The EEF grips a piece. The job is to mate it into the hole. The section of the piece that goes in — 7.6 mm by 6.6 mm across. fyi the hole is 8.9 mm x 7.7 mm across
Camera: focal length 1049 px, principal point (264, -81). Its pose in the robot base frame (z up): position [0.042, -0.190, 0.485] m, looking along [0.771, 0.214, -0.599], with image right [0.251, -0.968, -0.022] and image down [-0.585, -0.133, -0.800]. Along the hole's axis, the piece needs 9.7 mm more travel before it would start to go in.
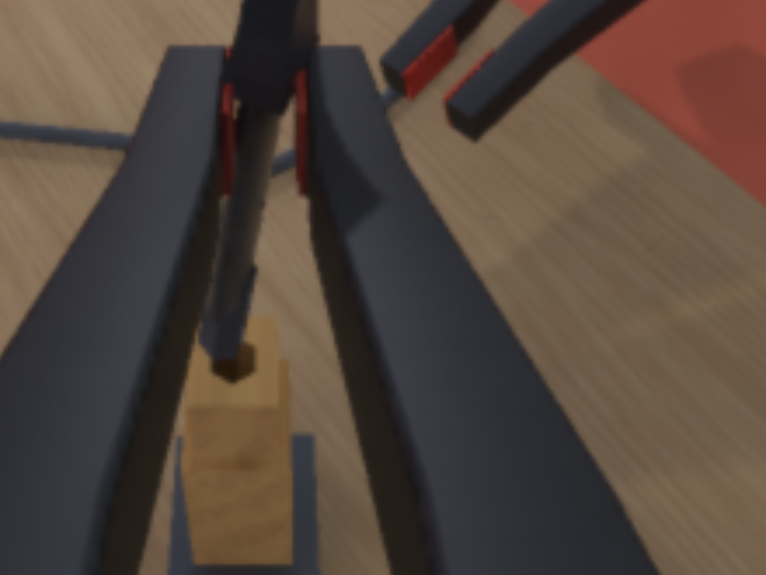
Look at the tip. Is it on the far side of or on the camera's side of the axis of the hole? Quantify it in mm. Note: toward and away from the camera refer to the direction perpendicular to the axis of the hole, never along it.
camera's side, 2.3 mm
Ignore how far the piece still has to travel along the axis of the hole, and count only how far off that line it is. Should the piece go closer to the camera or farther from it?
Farther
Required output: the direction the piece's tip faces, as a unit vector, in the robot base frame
[-0.04, 0.14, -0.99]
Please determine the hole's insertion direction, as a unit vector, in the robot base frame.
[0.00, 0.00, -1.00]
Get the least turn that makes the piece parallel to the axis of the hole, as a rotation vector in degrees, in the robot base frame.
[-8, -3, 0]
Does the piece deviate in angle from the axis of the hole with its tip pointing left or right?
left
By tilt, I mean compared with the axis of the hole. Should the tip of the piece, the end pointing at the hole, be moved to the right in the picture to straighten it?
Yes
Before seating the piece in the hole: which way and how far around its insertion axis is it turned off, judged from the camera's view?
clockwise 20.1°
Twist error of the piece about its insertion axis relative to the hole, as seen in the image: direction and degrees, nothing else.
clockwise 20.1°
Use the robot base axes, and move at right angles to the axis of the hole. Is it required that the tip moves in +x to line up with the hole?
yes
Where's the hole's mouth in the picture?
(233, 359)
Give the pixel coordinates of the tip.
(220, 341)
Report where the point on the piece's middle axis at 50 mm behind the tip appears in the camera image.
(258, 128)
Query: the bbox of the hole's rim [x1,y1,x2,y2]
[210, 336, 256, 383]
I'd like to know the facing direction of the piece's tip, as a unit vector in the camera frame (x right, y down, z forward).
[-0.12, 0.80, 0.59]
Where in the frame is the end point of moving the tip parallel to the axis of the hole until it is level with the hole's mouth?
(223, 373)
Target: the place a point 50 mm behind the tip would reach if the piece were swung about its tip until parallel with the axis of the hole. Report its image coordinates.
(202, 128)
